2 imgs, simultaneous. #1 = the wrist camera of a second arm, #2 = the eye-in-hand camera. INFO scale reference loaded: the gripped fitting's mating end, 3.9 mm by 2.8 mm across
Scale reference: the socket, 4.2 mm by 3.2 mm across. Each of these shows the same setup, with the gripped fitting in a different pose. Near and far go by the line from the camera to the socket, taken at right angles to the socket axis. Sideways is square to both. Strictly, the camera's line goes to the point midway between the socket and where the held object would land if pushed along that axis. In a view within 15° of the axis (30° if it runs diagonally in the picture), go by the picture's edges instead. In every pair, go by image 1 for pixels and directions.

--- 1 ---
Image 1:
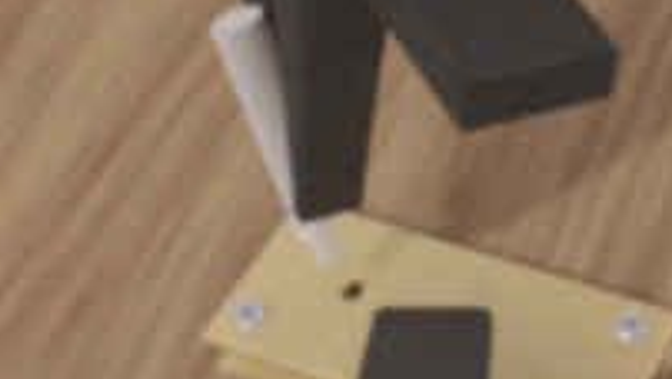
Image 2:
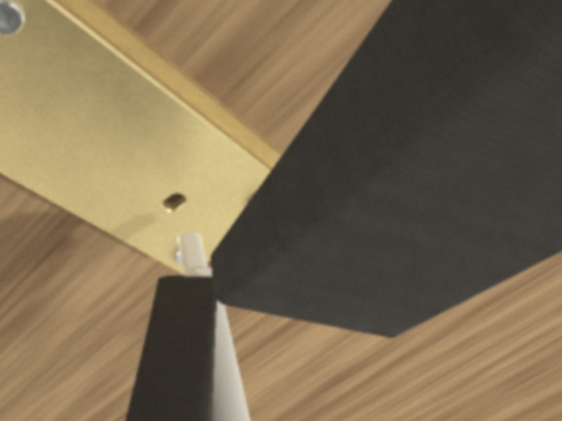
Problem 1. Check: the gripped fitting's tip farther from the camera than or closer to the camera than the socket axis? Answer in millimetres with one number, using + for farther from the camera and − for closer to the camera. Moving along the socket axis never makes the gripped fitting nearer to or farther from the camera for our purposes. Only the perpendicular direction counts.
-0.5

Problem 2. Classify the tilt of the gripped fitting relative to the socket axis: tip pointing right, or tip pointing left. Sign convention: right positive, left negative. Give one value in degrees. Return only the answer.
+2

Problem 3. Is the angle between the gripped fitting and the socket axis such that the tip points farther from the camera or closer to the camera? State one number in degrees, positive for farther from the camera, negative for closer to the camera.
-2
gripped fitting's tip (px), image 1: (330, 255)
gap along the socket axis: 8.7 mm

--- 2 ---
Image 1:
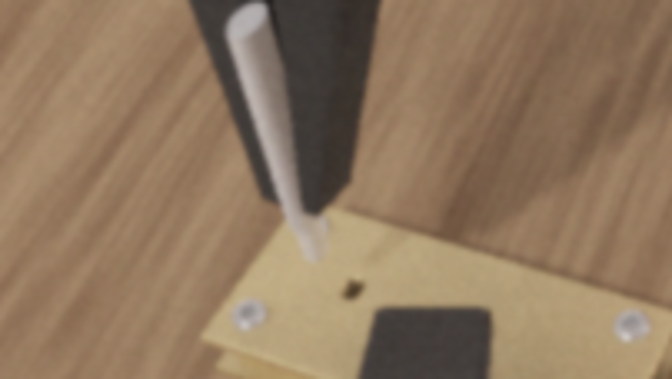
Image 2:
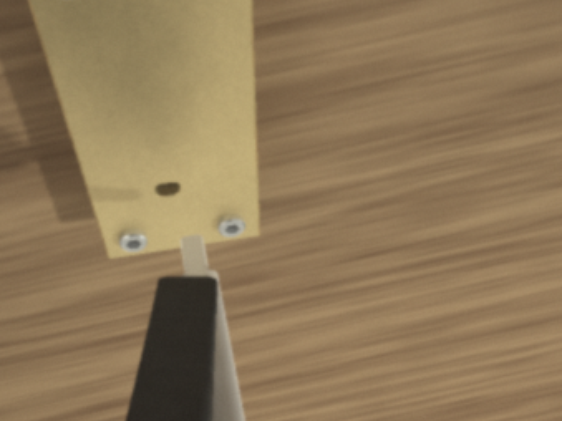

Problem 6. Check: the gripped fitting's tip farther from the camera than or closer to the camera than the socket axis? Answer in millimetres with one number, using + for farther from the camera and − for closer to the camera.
-0.6

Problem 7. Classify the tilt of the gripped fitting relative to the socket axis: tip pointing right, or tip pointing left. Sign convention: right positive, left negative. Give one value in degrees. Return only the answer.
-2

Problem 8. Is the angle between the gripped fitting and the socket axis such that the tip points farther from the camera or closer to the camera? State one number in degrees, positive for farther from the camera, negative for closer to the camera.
+1
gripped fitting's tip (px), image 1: (317, 252)
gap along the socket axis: 10.3 mm

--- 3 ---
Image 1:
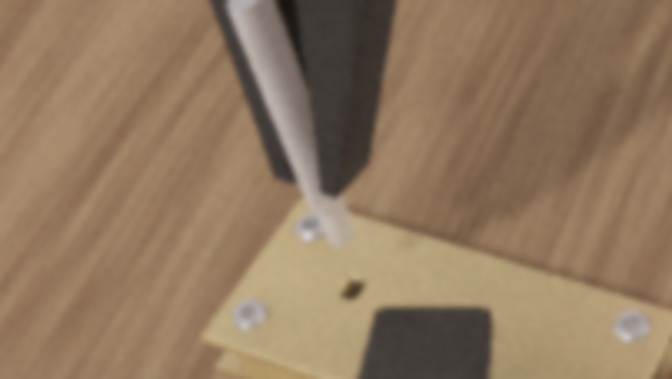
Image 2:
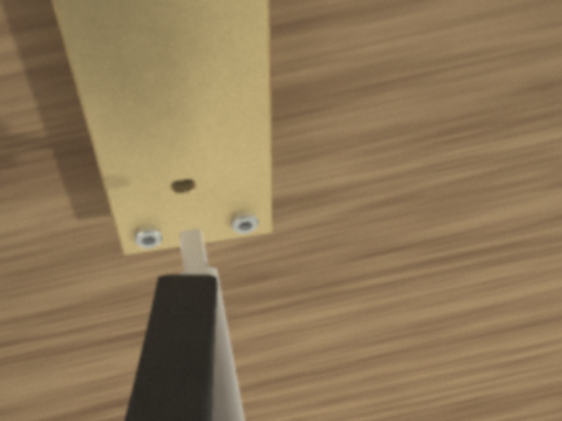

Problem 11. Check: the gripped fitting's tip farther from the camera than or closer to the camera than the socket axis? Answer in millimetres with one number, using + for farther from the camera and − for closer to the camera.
-0.7

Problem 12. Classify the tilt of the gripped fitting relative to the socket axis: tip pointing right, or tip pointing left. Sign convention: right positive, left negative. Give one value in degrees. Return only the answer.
+2

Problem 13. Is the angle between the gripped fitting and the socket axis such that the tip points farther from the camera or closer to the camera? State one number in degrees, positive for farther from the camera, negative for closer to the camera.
-2
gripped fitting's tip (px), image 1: (342, 237)
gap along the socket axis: 11.9 mm

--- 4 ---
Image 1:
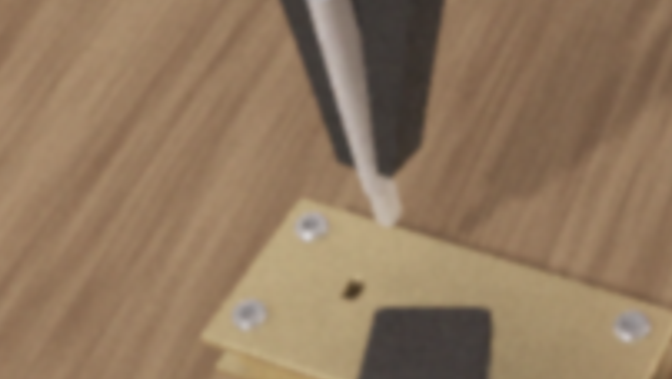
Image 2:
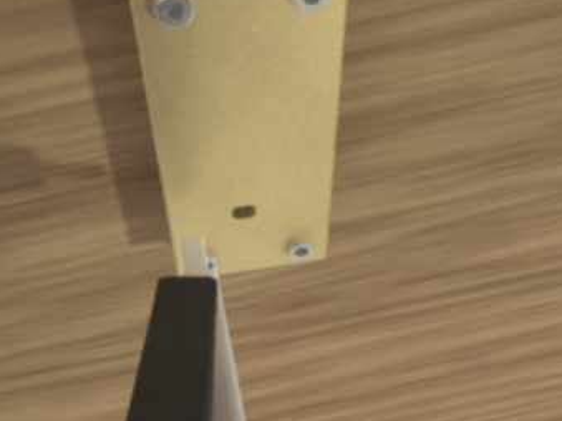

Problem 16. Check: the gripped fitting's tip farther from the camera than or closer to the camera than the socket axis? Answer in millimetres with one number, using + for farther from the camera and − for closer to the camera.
+5.9

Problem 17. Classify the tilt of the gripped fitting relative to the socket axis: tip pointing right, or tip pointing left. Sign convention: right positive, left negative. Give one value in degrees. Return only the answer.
0

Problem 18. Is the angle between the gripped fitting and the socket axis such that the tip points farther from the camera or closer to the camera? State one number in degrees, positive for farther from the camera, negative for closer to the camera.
0
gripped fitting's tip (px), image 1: (389, 216)
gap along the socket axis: 6.6 mm
